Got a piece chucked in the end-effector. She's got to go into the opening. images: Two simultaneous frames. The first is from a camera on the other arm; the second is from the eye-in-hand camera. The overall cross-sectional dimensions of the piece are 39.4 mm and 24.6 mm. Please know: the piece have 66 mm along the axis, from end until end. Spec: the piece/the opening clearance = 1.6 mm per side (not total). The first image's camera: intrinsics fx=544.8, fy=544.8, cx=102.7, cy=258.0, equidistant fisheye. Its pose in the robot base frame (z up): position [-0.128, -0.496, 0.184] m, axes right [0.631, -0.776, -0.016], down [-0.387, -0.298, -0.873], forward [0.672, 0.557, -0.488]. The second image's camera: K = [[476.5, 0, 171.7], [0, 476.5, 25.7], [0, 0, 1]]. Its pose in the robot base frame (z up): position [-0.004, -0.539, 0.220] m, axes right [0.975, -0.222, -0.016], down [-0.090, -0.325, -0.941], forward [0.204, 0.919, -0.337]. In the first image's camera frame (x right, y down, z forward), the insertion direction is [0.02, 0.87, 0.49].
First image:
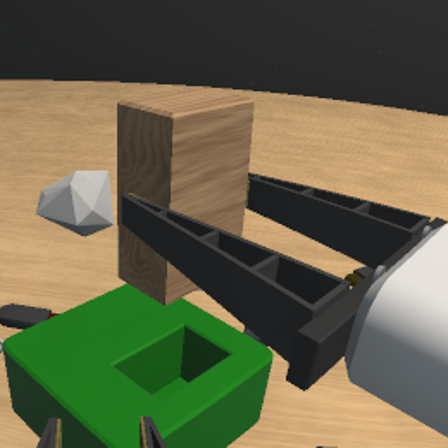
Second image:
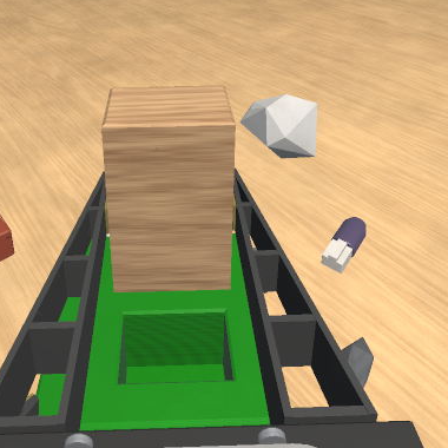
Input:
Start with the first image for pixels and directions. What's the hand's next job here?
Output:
It's lined up and straight, so guide it straight in.
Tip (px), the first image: (179, 275)
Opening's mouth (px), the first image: (173, 358)
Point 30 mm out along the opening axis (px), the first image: (177, 298)
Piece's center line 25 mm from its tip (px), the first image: (183, 213)
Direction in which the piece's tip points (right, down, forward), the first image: [0.02, 0.87, 0.49]
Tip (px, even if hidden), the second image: (171, 264)
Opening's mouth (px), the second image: (174, 343)
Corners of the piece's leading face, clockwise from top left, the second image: (123, 242), (219, 239), (226, 289), (117, 292)
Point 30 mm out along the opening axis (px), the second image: (173, 285)
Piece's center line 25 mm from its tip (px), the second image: (170, 208)
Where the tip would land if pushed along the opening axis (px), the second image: (173, 344)
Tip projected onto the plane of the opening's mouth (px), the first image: (173, 359)
